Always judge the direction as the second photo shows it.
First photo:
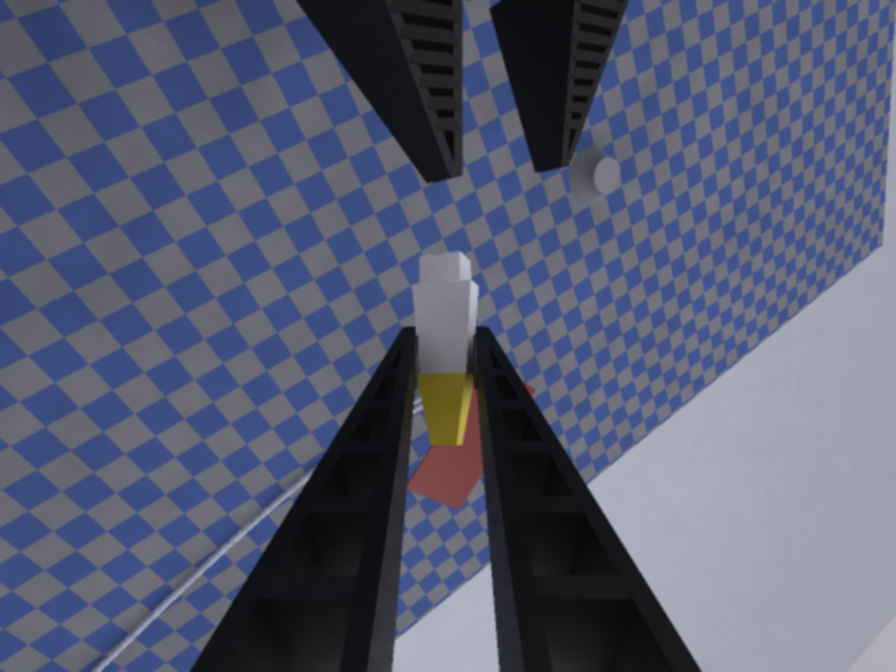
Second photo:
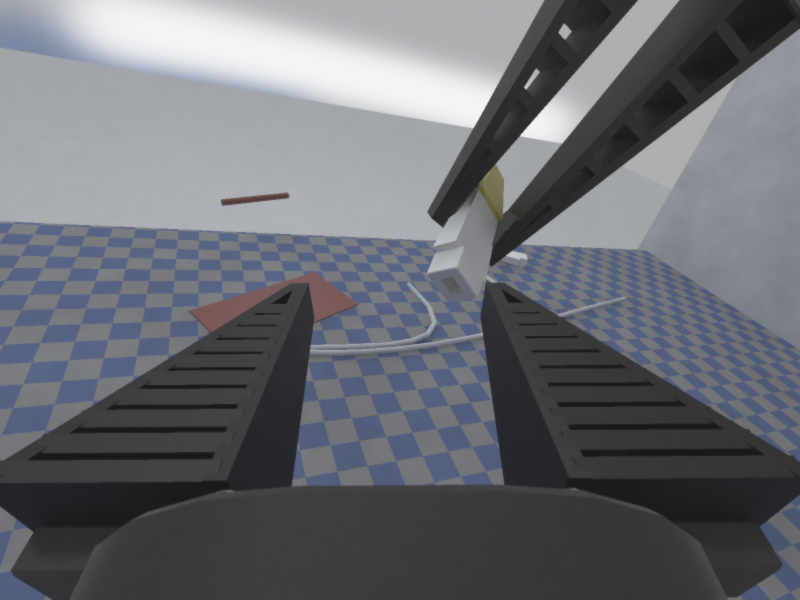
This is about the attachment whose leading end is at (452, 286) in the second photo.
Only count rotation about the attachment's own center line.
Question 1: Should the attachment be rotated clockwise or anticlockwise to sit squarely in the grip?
anticlockwise

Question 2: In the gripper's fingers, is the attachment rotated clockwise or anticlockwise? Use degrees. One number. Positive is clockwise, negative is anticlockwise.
20
